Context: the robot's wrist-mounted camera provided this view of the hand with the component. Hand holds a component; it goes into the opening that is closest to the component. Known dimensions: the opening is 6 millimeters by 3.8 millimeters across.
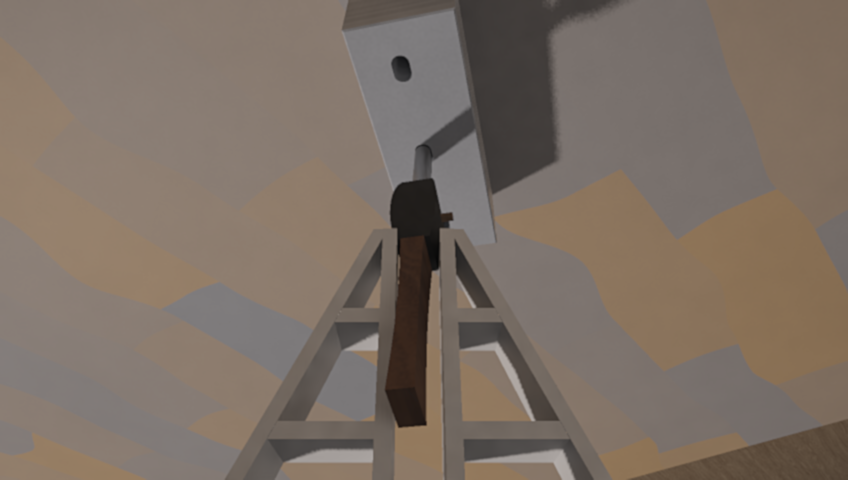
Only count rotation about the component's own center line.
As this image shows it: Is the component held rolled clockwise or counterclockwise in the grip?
counterclockwise

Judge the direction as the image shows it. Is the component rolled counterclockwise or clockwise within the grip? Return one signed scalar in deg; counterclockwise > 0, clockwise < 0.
11.3

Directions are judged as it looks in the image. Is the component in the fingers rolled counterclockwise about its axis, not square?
yes

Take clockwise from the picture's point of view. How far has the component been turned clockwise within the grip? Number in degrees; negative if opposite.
-11.3
